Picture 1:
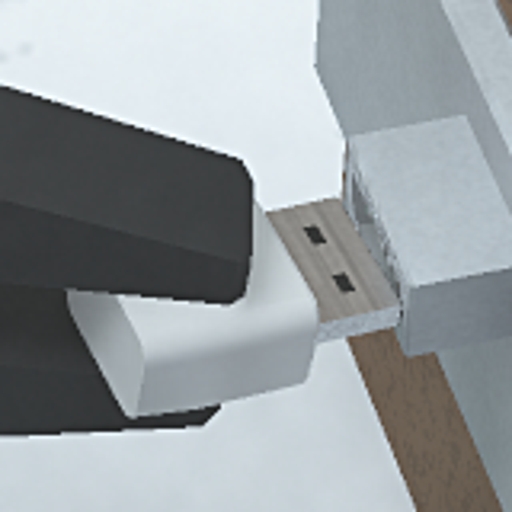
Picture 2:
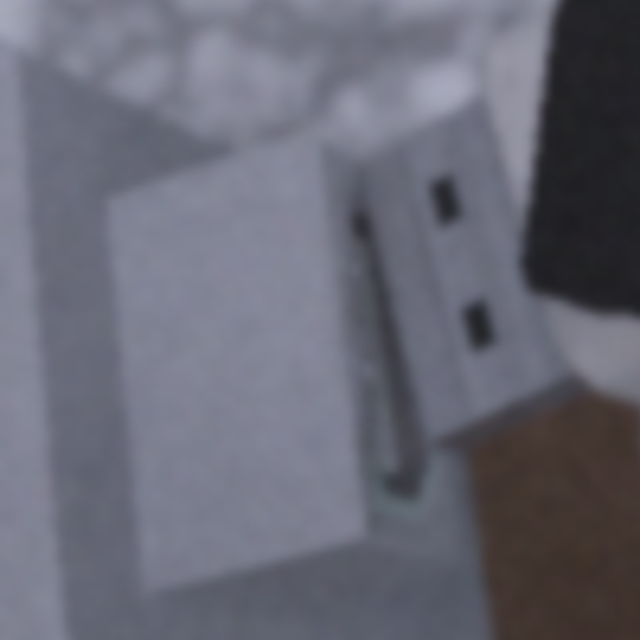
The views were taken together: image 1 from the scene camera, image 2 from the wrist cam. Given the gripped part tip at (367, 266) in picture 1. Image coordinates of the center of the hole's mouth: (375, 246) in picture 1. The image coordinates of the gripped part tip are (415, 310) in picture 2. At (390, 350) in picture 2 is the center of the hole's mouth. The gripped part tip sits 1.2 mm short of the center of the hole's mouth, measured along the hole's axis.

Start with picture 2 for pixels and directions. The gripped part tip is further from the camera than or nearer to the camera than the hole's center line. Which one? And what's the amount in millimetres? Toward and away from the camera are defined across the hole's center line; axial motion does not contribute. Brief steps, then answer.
Picture 2: tip at (415, 310), hole at (390, 350)
Picture 1: tip at (367, 266), hole at (375, 246)
Let g be the gap along the axis, d the offset away from picture 2's camera, and s the offset downward in picture 2
s ≈ -1.4 mm
In picture 2 it looks 1.6 mm out along the axis: 0.9 g + 0.44 d = 1.6
In picture 1 it looks 1.7 mm across the axis (down is positive): 0.87 d - 0.5 s = 1.7
Solving: g = 1.2 mm, d = 1.1 mm
Answer: 1.1 mm further
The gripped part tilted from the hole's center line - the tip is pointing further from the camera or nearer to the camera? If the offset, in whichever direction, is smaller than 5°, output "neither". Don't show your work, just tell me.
neither
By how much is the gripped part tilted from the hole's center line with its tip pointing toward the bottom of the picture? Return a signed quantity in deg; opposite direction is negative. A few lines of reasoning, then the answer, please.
Tip at (415, 310)
10 mm back along its center line: (594, 219)
If it were straight, that would be at (612, 252)
The difference has a component of 36.4 px toward the top of the picture
At about 22.81 px/mm, that's 36.4 / 22.81 = 1.6 mm
Its back end leans asin(1.6 / 10) = 9° that way, so its tip points toward the bottom of the picture
Answer: 9
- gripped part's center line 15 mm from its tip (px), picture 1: (217, 300)
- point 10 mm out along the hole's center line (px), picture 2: (587, 292)
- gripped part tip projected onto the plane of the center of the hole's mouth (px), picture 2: (392, 317)
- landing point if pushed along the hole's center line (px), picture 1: (380, 264)
